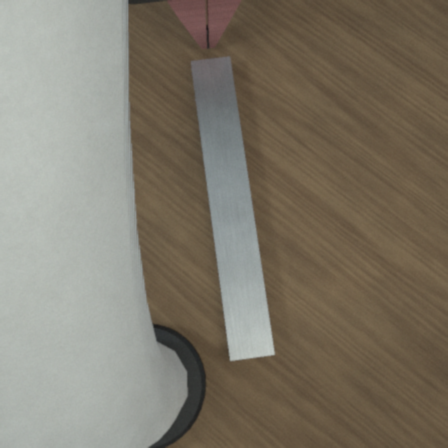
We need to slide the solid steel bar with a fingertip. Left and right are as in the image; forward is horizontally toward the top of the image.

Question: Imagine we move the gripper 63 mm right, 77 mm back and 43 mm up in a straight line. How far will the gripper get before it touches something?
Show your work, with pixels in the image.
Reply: Path of the gripper's tip: (207, 45) to (290, 108)
Height above the table: 4 mm to 47 mm
After 22 mm, a finger hits the solid steel bar at (222, 57).
Answer: About 22 mm
